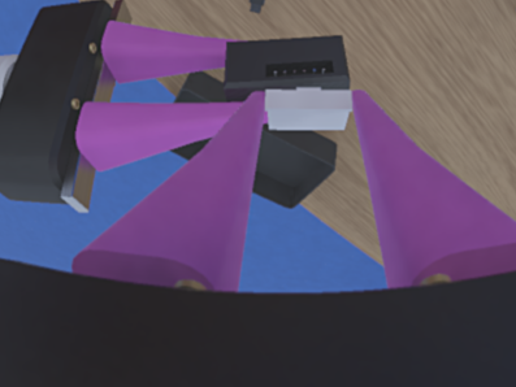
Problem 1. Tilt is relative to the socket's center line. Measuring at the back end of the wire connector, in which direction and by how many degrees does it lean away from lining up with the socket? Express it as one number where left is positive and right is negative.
-3°

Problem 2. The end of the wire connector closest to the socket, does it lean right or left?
It leans left.

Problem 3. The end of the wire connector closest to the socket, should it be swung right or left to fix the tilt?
It should be swung right.

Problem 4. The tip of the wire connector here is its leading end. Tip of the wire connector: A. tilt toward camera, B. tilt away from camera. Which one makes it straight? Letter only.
A

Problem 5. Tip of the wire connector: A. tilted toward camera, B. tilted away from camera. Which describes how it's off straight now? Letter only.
B

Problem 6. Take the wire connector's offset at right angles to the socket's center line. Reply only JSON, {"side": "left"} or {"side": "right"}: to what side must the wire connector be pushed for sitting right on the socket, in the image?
{"side": "left"}

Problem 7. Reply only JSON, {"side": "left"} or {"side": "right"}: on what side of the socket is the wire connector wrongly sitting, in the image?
{"side": "right"}

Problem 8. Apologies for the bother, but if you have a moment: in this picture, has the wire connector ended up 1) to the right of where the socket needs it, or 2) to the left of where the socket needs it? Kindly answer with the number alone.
1

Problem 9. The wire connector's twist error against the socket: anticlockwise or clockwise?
The twist error is clockwise.

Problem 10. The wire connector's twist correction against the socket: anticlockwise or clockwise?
The twist correction is anticlockwise.

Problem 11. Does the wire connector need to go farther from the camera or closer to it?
Farther from the camera, by 29 mm.
